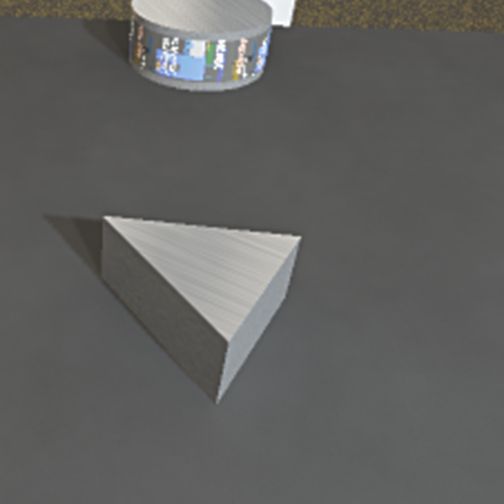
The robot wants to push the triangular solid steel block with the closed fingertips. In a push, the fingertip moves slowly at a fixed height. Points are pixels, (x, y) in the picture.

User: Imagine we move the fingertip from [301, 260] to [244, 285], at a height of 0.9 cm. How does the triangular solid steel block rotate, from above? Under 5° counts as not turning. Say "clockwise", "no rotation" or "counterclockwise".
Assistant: clockwise
